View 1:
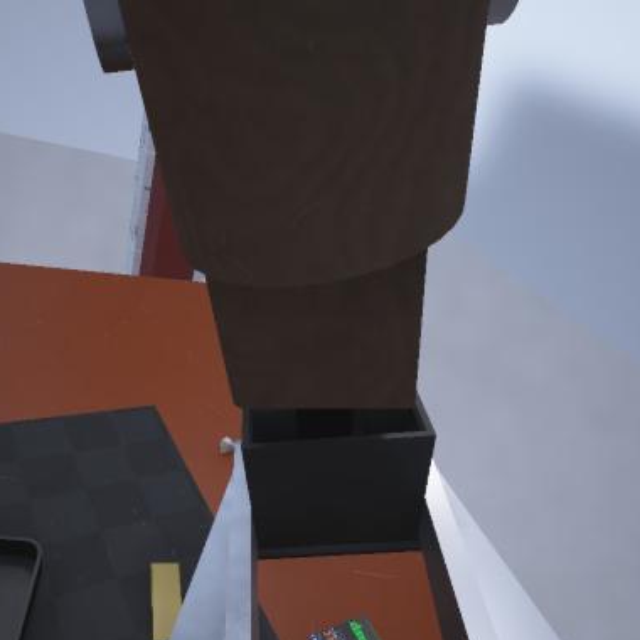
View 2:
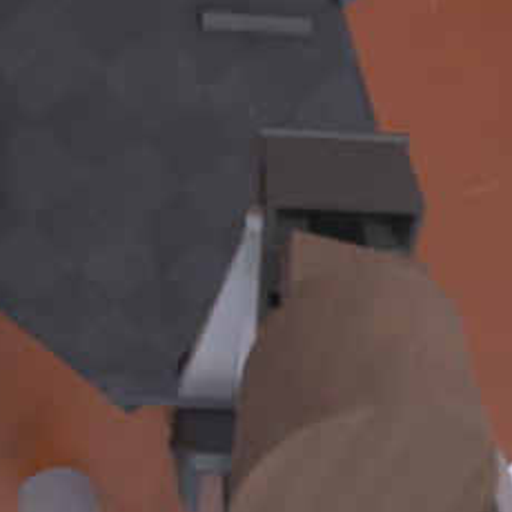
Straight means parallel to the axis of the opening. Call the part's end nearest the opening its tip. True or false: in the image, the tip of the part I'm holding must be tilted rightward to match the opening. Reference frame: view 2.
False

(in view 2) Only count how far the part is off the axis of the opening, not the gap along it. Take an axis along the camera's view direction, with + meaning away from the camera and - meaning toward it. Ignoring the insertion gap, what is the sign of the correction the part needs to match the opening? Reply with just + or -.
-

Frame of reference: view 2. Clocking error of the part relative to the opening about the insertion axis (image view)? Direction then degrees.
CW 11 deg

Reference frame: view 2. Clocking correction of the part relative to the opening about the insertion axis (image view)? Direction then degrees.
CCW 11 deg

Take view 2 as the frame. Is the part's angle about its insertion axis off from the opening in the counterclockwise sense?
No.

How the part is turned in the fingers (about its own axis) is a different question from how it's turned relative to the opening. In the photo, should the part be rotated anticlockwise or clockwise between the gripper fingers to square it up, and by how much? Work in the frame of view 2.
It should be rotated 20° anticlockwise between the fingers.
